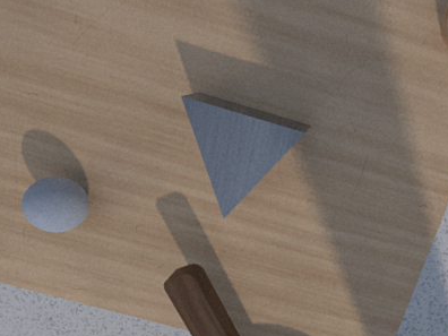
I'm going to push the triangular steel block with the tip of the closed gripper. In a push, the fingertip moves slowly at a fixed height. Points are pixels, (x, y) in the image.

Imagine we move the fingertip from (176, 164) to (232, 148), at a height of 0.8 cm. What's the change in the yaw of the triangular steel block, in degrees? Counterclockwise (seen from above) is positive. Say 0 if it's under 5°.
0
